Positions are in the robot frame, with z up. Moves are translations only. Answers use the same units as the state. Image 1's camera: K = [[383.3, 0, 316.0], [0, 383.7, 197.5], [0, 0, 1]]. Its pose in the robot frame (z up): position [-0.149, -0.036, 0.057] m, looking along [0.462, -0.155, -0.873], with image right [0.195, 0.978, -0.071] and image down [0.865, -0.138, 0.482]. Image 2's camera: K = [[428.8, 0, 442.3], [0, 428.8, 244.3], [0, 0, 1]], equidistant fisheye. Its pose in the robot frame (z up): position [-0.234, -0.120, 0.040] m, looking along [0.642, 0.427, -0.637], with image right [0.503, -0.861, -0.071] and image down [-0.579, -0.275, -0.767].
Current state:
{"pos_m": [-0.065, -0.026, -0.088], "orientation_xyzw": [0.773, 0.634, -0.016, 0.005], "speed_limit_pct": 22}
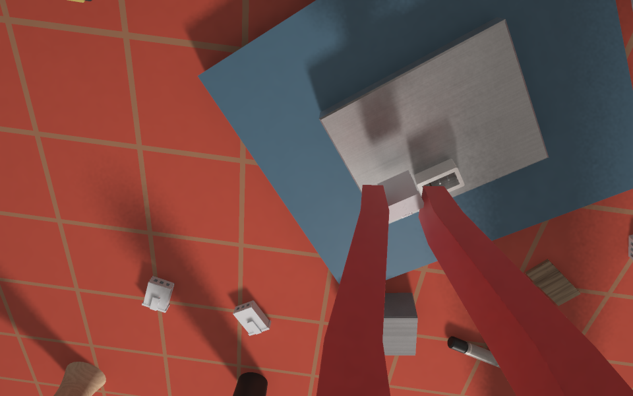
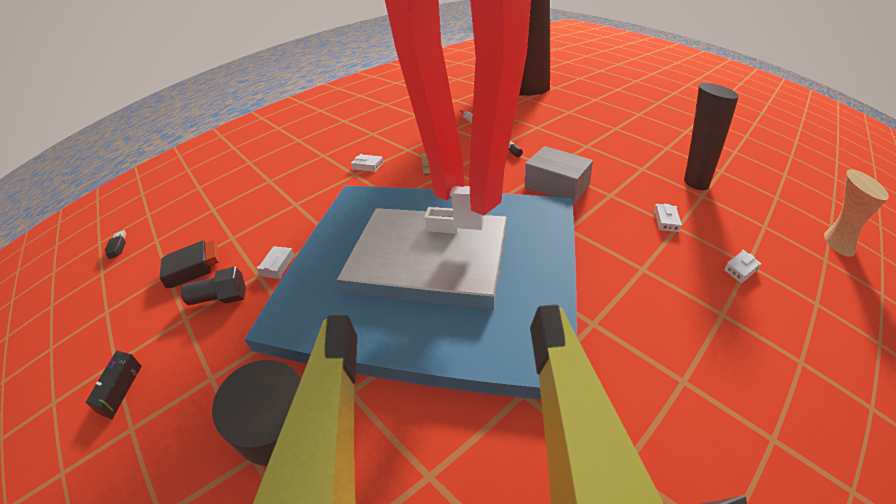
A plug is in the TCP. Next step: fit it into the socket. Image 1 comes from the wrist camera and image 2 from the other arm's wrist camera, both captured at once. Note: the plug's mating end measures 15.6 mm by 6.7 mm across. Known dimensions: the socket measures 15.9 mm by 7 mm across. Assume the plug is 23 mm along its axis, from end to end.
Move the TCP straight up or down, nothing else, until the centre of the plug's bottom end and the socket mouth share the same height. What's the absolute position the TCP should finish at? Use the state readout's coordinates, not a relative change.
[-0.065, -0.026, -0.089]
